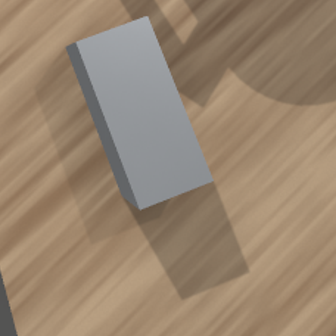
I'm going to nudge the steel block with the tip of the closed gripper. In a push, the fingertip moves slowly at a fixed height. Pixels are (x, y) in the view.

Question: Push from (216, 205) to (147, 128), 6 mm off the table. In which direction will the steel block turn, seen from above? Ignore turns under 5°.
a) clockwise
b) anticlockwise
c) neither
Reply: c
